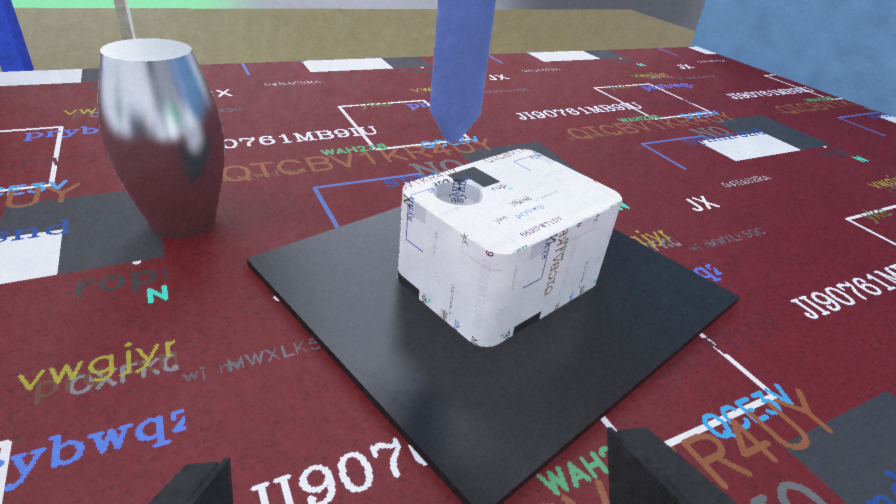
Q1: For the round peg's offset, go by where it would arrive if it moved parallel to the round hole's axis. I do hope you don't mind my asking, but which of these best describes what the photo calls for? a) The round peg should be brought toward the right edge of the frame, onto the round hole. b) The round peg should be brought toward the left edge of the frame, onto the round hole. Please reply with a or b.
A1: a
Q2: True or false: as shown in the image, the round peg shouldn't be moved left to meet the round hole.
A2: True
